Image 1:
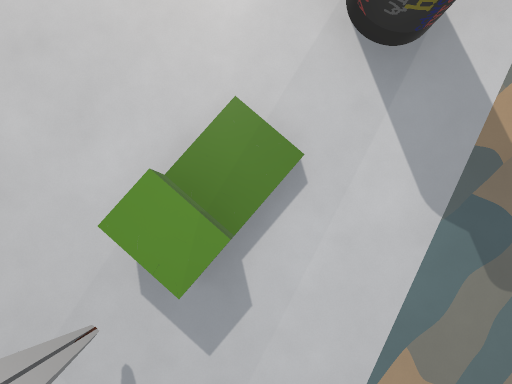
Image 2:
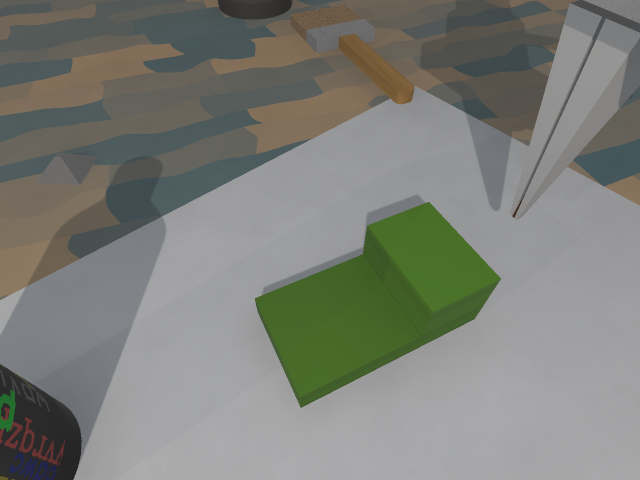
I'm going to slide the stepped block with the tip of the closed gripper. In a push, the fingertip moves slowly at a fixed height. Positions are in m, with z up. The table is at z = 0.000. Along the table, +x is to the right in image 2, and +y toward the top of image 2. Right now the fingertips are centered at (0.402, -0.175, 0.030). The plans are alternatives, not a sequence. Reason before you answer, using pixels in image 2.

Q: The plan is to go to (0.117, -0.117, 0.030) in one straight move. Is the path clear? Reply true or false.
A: Path of the gripper's tip: (515, 216) to (59, 148)
Height above the table: 0.030 m to 0.030 m
Nothing is in the way.
Answer: true

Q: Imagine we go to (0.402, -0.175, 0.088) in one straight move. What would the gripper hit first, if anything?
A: Path of the gripper's tip: (515, 216) to (565, 129)
Height above the table: 0.030 m to 0.088 m
Nothing is in the way.
Answer: Nothing
